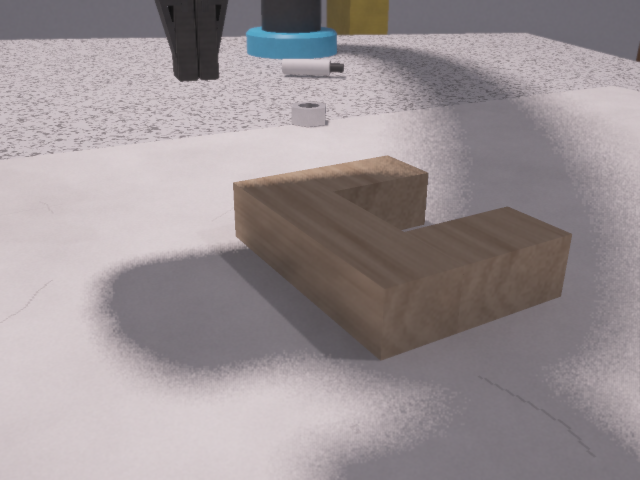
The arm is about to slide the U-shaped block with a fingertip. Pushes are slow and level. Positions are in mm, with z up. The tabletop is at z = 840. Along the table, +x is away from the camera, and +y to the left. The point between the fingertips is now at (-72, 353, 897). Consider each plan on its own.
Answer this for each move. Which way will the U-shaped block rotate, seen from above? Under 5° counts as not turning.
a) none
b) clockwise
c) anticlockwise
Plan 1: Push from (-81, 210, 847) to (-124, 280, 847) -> b
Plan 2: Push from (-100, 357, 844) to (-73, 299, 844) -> b
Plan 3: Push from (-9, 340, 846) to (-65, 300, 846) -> b
